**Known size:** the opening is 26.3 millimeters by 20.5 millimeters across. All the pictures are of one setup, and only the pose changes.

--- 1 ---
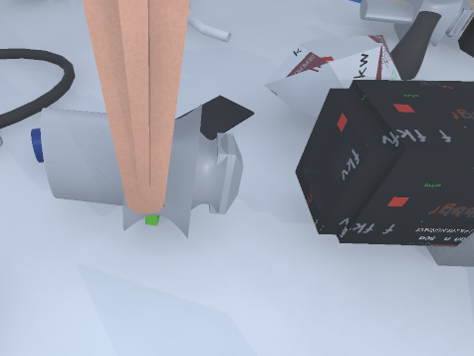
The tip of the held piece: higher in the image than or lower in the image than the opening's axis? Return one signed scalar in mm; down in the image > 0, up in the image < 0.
4.8
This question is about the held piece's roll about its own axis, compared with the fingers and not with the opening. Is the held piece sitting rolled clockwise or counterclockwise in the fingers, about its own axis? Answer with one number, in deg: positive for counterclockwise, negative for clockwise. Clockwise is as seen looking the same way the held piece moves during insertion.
14
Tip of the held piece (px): (239, 175)

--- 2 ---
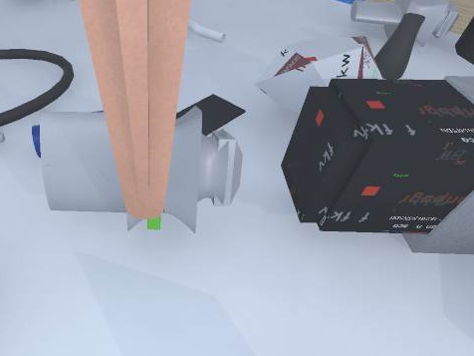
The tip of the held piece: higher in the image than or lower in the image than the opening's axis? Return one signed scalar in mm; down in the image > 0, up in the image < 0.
4.6
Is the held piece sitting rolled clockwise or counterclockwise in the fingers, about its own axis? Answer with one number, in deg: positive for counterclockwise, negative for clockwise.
28
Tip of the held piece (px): (238, 167)

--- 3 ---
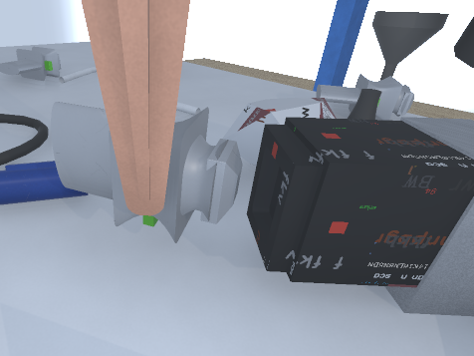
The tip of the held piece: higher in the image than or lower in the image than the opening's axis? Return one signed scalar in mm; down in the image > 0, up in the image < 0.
-2.9
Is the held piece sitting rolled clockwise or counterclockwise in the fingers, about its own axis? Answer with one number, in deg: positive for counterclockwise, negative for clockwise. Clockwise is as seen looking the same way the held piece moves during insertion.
15
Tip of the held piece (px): (237, 185)

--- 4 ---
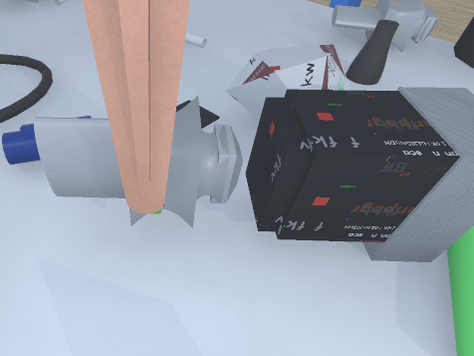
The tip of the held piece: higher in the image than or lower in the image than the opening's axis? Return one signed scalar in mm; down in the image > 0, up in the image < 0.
0.0
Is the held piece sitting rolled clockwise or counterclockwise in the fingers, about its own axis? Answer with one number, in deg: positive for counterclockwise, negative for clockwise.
0
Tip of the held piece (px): (238, 165)

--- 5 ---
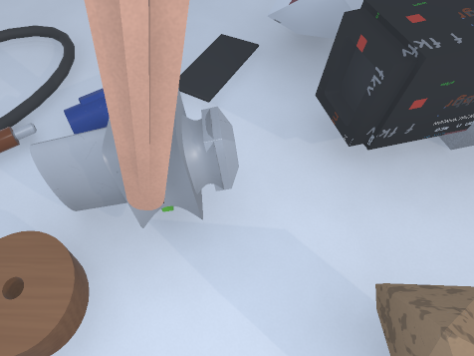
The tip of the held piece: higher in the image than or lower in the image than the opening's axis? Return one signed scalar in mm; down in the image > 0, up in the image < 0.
13.8
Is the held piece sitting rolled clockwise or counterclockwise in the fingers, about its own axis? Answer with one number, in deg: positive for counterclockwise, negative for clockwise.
-1
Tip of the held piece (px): (235, 146)

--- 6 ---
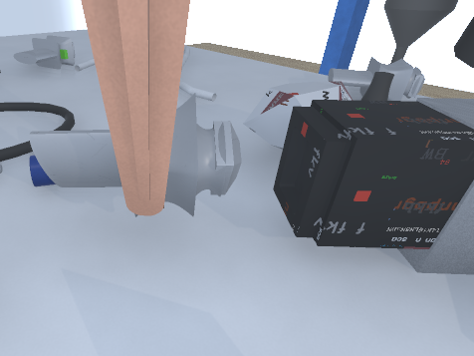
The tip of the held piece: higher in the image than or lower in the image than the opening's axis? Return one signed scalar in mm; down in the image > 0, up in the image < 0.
-3.3
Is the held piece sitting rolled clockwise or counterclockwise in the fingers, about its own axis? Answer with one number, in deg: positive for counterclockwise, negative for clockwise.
-19
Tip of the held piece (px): (237, 159)
